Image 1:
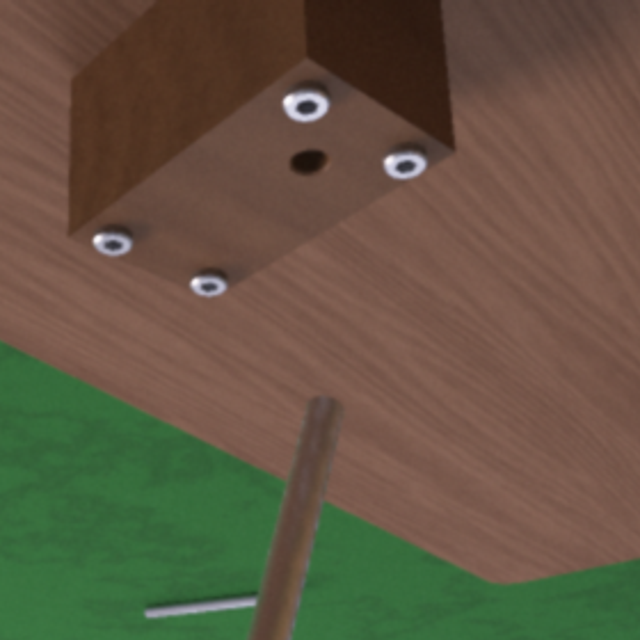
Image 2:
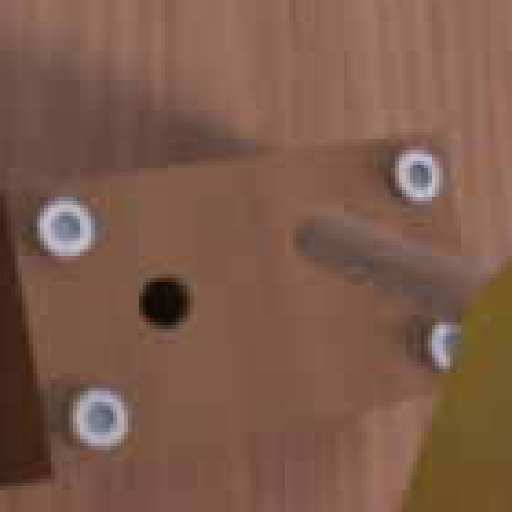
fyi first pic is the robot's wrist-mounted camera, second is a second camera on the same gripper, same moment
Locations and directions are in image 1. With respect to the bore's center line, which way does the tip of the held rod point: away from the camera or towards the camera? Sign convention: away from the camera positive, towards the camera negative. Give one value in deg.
16
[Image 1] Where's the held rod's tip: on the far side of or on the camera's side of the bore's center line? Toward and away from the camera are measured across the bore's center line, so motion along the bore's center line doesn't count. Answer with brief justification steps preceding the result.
Image 1: tip at [325, 408], bore at [309, 163]
Image 2: tip at [320, 235], bore at [164, 302]
Let g be the gap along the axis, d the offset away from image 1's camera, and s the offset to the right in image 1
s ≈ 0.3 mm
In image 1 it looks 34.1 mm out along the axis: 0.81 g + 0.58 d = 34.1
In image 2 it looks -1.2 mm across the axis (down is positive): -0.63 d - 0.78 s = -1.2
Solving: g = 41.0 mm, d = 1.5 mm
Answer: far side
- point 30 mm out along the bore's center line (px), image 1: [319, 336]
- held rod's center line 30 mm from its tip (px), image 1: [283, 580]
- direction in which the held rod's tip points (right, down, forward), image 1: [0.24, -0.82, 0.52]
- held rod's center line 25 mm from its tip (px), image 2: [450, 292]
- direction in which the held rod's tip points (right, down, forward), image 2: [-0.55, -0.15, 0.82]
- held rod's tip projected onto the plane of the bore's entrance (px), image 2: [169, 289]
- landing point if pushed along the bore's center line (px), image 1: [312, 168]
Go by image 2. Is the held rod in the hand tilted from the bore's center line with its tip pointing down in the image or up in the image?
up
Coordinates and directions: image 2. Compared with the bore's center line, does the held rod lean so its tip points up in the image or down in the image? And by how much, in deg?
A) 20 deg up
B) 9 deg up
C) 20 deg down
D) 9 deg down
A
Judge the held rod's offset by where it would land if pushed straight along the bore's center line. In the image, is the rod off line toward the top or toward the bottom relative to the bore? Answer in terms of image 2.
Toward the top
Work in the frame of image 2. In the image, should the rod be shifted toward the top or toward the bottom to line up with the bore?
Toward the bottom
